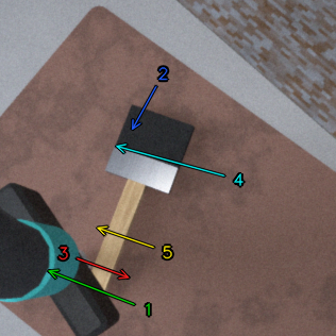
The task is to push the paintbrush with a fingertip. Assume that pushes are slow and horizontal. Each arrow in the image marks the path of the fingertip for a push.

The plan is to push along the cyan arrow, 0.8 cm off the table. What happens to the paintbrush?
It slides, and turns counterclockwise by about 35° (seen from above).
